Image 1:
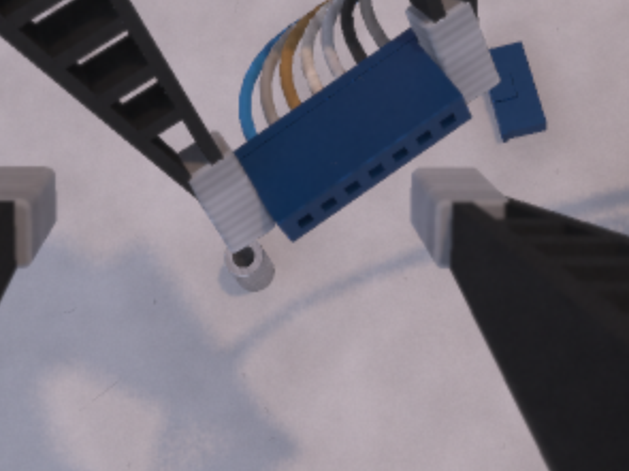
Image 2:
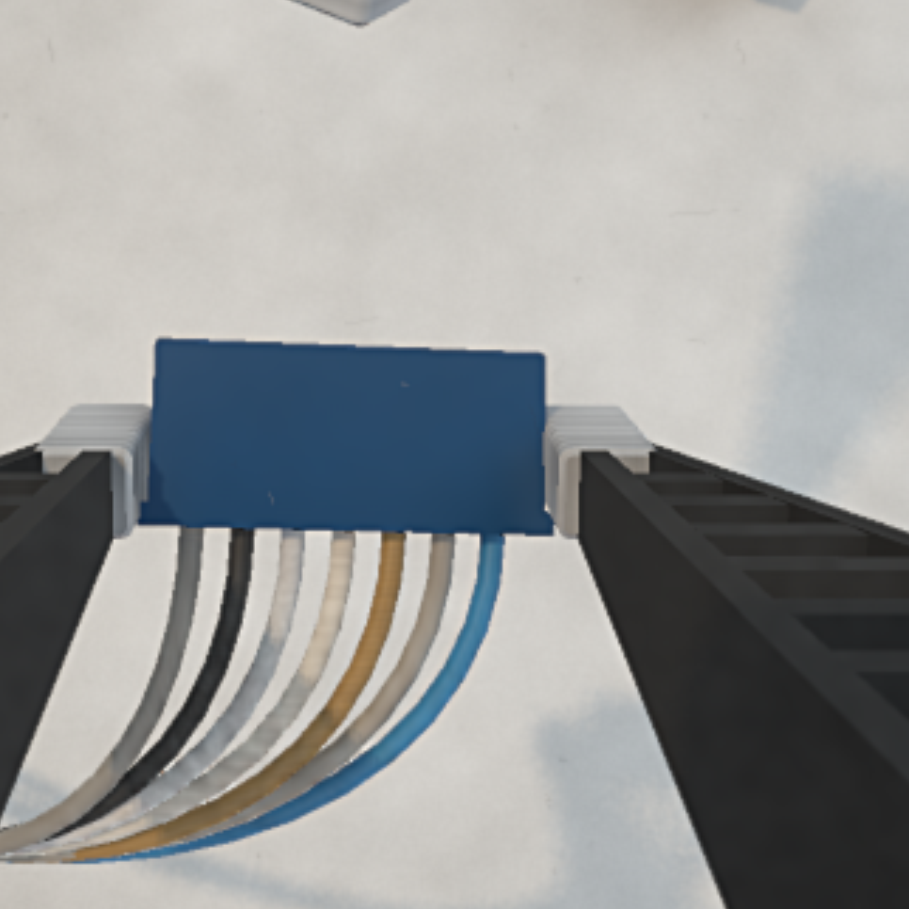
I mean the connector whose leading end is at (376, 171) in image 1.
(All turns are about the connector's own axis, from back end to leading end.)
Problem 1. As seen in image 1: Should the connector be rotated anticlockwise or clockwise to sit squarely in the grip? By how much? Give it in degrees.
6 degrees clockwise

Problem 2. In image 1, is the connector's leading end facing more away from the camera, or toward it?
Toward

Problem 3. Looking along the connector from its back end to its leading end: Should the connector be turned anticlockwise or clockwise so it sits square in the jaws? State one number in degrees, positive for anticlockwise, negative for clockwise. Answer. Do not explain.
6

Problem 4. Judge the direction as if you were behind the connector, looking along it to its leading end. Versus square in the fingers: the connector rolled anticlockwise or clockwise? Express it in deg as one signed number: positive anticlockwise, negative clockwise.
-6
